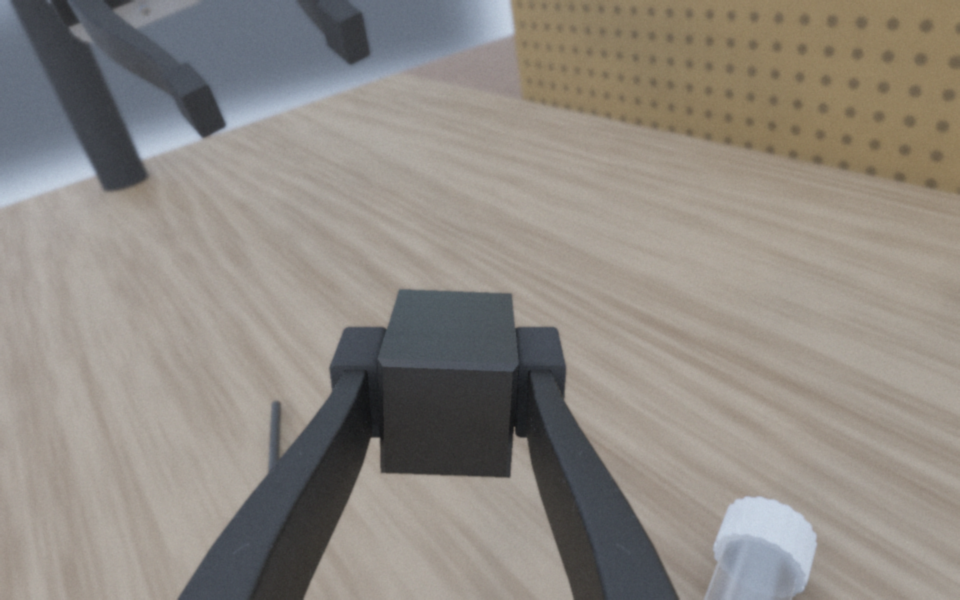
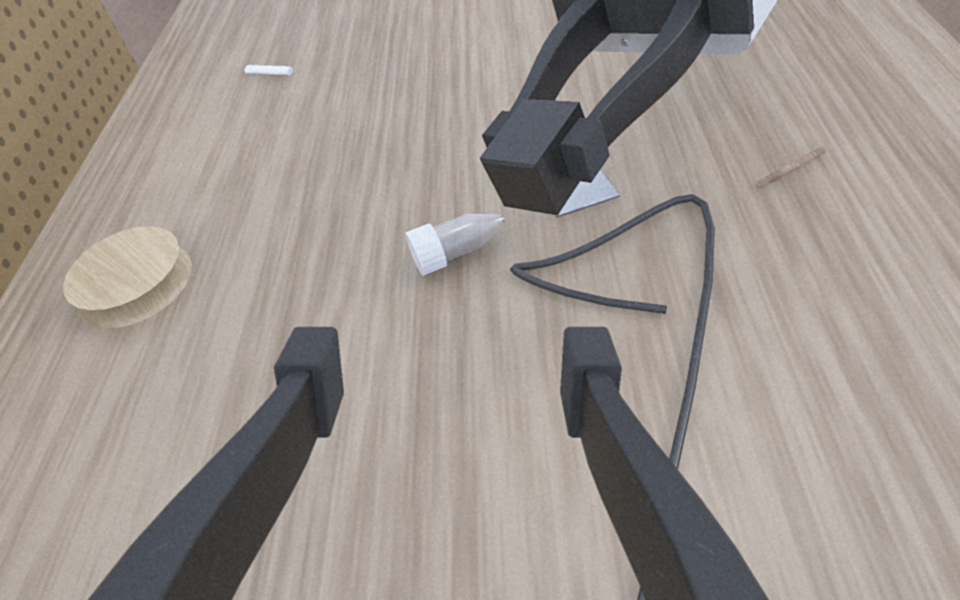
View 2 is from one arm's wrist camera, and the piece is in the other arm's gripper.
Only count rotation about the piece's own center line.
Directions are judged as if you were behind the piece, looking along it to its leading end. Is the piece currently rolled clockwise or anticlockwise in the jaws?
Clockwise

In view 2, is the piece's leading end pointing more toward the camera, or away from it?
Toward
